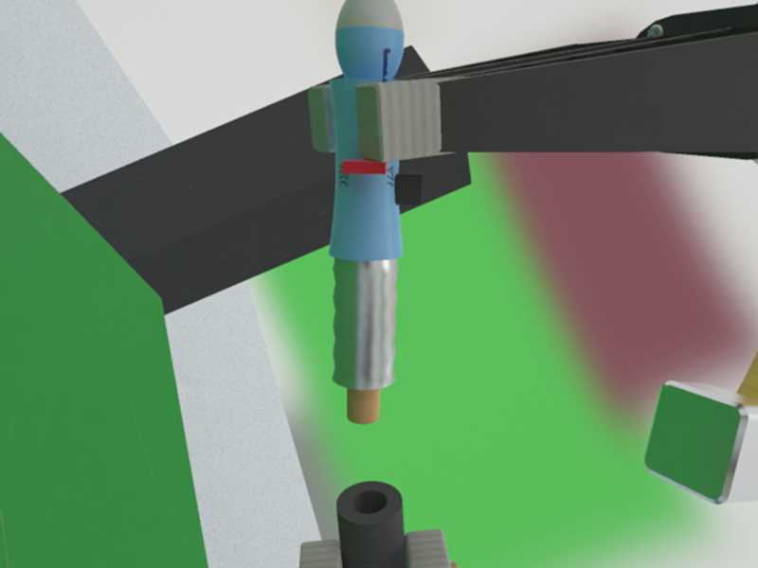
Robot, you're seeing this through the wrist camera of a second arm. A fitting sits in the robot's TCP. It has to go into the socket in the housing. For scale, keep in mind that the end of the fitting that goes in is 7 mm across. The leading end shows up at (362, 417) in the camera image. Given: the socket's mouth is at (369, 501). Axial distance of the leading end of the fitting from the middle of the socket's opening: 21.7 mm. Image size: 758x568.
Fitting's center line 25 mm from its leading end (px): (364, 305)
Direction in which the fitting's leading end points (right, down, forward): [-0.02, 0.98, 0.22]
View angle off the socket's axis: 52°
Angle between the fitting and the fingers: 83°
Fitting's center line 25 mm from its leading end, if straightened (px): (354, 309)
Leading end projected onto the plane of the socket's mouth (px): (369, 501)

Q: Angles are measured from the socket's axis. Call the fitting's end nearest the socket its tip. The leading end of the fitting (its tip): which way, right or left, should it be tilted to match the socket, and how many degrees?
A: Right, 5°

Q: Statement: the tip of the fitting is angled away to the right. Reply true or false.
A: false

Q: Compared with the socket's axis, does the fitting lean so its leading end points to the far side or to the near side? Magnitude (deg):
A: 6° to the near side
